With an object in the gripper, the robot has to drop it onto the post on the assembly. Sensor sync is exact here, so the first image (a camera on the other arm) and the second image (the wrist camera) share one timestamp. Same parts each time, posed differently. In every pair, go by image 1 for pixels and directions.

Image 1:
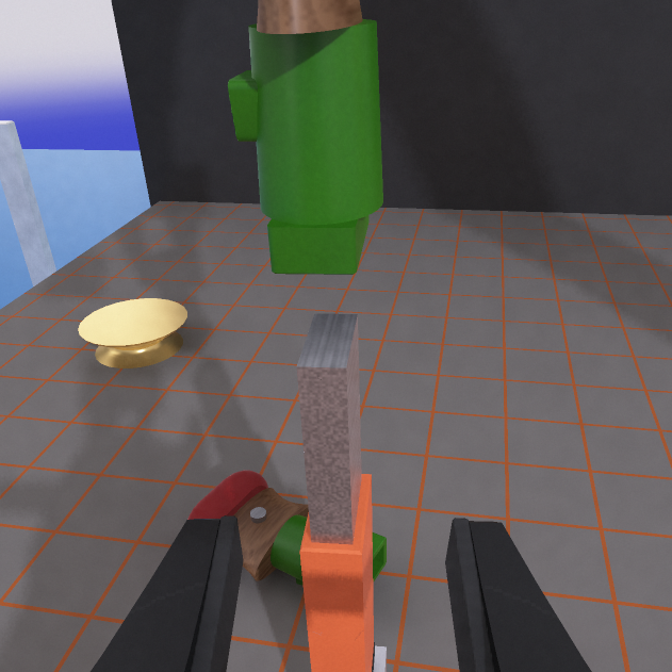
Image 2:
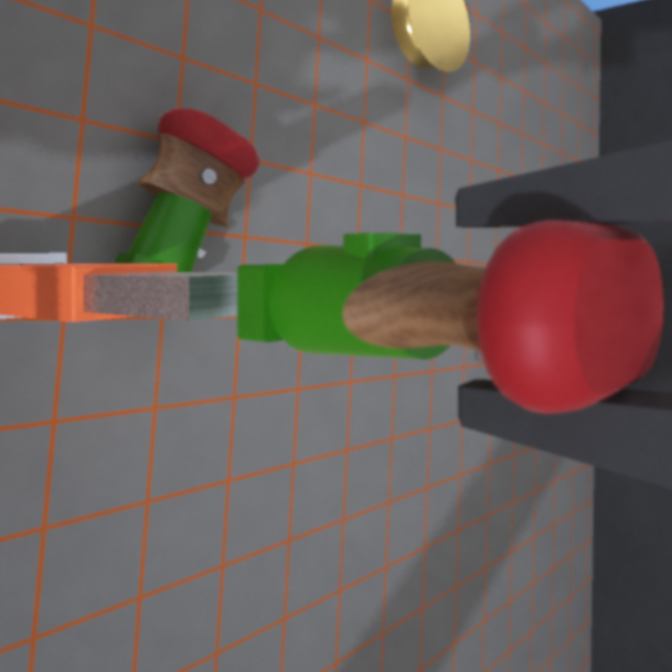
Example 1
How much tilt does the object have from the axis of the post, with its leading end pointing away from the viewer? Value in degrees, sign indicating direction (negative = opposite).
0

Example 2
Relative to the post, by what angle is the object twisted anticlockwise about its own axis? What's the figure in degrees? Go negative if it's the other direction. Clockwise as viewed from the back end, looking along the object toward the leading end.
0

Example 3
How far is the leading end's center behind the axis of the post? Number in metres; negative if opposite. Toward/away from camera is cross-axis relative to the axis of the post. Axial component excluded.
0.000

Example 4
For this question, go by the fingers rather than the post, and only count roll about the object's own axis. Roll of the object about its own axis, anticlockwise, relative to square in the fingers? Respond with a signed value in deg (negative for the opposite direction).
0

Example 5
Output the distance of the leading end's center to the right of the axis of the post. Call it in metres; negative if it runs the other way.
0.000
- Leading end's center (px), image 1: [324, 245]
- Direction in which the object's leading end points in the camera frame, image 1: [0.03, 0.85, 0.53]
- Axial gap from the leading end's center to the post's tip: 0.020 m

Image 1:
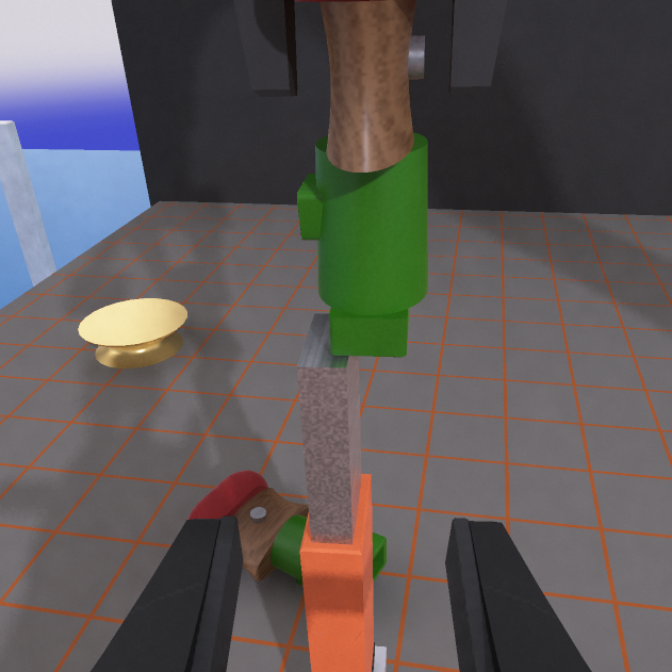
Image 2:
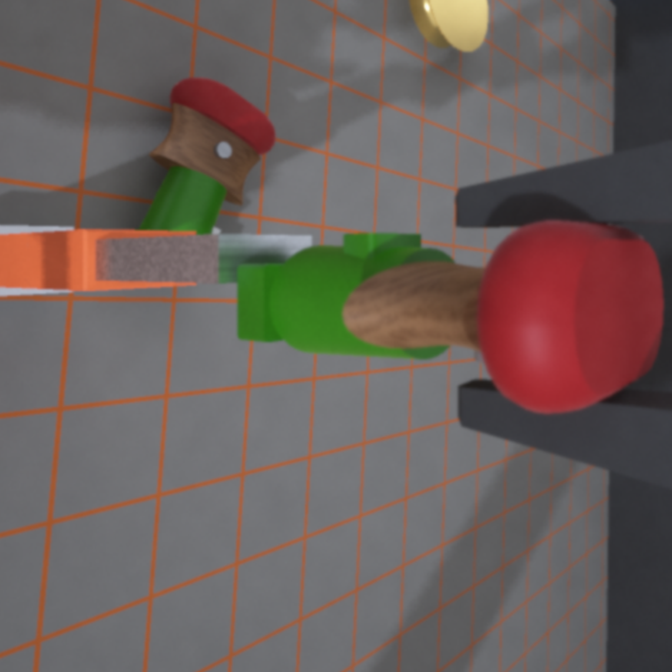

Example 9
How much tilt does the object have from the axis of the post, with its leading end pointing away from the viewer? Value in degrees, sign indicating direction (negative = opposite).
0

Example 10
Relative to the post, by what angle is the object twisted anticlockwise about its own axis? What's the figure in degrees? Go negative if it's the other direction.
0

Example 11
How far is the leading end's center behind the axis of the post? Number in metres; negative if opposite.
0.005

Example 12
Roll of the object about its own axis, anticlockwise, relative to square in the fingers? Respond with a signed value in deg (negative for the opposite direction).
0

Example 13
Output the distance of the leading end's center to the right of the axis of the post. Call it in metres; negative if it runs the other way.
0.009
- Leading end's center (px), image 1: [373, 323]
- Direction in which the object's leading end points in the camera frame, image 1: [0.03, 0.85, 0.53]
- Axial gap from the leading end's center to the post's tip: 0.001 m
